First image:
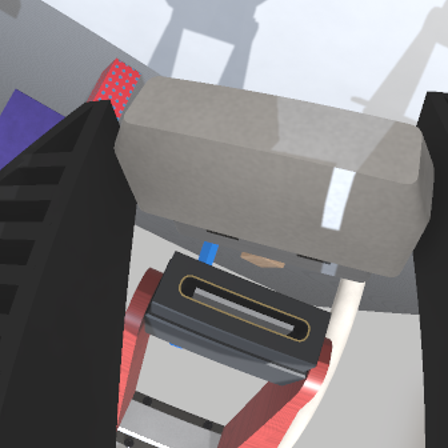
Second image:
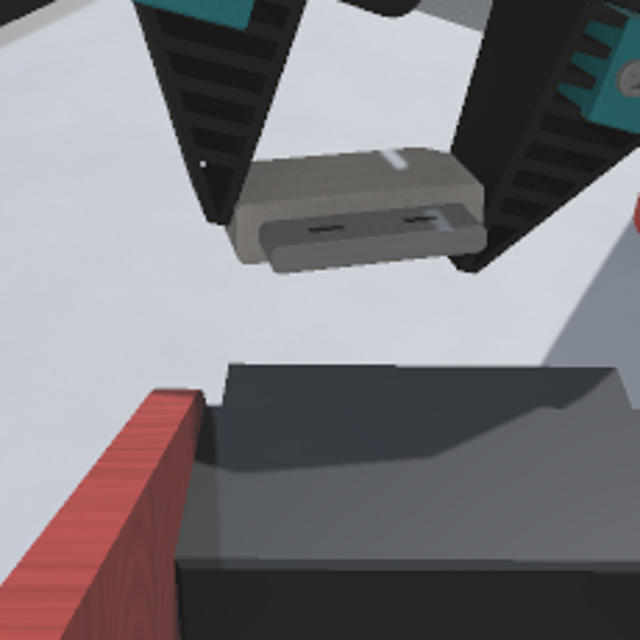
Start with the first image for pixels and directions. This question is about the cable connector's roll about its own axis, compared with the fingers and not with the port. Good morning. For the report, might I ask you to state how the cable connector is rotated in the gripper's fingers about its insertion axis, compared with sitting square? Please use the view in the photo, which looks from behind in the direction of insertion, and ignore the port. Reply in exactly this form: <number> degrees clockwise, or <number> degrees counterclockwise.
18 degrees clockwise
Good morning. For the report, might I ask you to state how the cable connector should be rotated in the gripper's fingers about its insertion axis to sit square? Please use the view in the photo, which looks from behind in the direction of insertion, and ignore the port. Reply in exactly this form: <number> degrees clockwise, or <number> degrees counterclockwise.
18 degrees counterclockwise
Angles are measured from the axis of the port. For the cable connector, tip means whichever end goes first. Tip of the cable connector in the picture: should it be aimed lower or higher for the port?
higher
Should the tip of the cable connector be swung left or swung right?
It should be swung left.
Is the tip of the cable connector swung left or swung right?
It's swung right.
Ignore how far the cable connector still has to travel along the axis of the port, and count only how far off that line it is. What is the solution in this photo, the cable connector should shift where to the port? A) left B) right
B
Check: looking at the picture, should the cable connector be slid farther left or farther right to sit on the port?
Farther right
